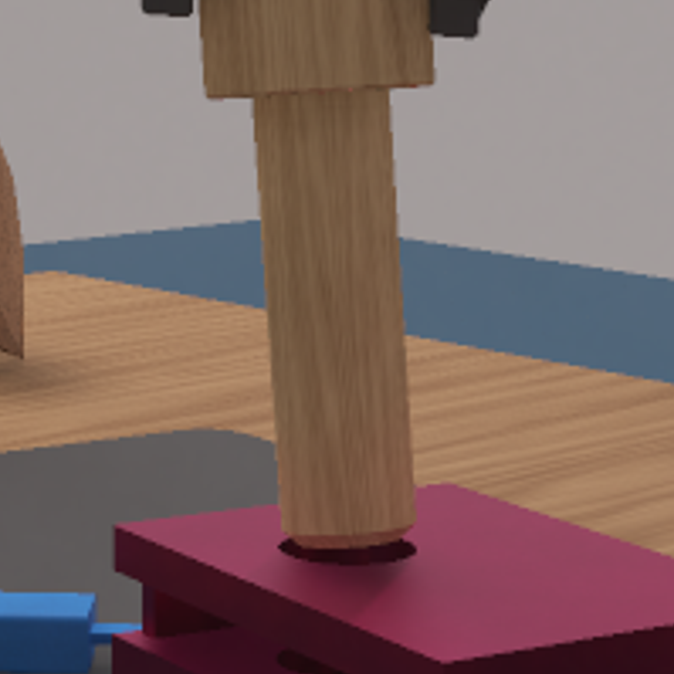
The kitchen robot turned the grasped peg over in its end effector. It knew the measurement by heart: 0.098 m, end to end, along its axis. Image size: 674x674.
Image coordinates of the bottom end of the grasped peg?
(350, 540)
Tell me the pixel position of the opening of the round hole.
(347, 548)
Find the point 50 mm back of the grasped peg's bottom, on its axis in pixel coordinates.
(324, 154)
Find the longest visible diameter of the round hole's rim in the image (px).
139 px
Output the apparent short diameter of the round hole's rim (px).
33 px
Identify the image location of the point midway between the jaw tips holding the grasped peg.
(309, 19)
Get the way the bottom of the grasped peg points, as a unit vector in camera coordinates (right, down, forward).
[0.06, 0.99, 0.14]
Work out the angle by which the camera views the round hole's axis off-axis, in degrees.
76.1 deg
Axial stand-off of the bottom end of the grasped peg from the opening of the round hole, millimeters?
1.6 mm
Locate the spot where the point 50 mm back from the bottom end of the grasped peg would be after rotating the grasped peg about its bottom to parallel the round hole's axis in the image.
(359, 155)
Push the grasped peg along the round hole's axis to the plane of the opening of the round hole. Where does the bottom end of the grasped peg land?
(349, 551)
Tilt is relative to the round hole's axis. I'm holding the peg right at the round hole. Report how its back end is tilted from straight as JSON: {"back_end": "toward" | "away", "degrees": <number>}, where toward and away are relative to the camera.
{"back_end": "away", "degrees": 5.4}
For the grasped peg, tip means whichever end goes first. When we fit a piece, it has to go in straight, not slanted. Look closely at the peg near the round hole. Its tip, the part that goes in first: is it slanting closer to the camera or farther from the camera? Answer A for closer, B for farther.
A
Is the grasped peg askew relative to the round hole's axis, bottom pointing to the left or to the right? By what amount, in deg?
right, 5.1 deg
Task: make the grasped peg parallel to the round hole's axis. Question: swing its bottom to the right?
no
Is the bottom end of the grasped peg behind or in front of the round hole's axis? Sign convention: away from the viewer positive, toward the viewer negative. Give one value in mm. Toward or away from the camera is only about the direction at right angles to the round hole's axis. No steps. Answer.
-2.0
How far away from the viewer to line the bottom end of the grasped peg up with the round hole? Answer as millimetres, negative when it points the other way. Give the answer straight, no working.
2.0
